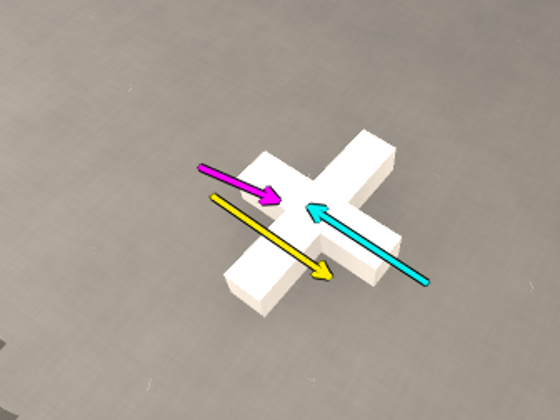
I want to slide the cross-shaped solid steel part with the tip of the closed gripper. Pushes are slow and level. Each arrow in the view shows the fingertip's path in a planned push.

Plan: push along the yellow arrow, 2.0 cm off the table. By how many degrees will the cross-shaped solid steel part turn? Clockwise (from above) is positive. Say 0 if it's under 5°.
-42
